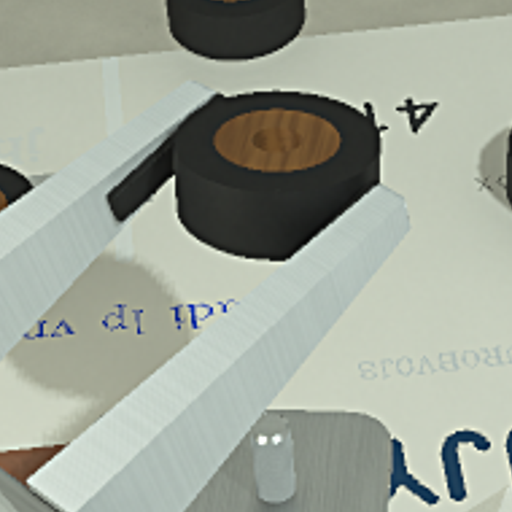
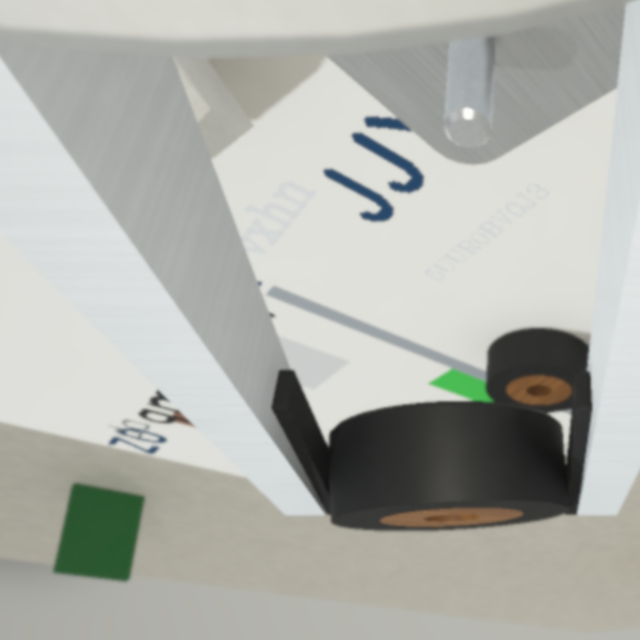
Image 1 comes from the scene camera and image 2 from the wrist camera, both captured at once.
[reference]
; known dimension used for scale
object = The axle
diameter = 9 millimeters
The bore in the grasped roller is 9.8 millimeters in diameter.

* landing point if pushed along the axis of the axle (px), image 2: (464, 159)
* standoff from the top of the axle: 58.1 mm
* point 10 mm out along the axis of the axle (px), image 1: (266, 393)
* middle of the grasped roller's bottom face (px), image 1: (277, 208)
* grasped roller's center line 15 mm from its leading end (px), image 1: (277, 140)
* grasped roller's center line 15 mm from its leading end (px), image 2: (452, 517)

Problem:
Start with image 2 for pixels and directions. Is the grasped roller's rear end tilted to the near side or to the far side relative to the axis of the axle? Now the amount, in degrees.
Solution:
far side, 9 deg
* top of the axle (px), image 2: (467, 133)
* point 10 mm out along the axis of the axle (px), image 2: (465, 176)

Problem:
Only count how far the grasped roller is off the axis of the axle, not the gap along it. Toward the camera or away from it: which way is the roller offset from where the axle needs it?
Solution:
Away
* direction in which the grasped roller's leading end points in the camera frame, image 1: [-0.01, 0.75, 0.66]
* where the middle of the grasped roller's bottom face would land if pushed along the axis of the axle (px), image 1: (294, 411)
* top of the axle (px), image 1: (269, 425)

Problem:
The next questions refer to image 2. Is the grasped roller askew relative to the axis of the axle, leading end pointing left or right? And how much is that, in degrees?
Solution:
left, 6 deg
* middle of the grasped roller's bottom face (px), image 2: (448, 431)

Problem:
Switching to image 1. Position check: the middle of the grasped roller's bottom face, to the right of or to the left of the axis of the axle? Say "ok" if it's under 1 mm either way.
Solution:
right
